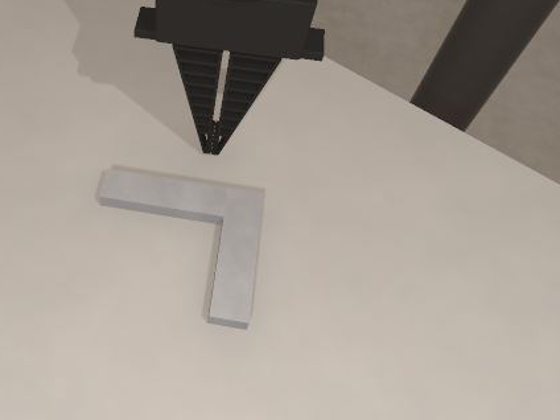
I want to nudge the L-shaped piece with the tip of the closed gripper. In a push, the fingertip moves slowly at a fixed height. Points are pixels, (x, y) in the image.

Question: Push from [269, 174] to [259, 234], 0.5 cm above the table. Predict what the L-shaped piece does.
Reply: It slides, and turns clockwise by about 25° (seen from above).
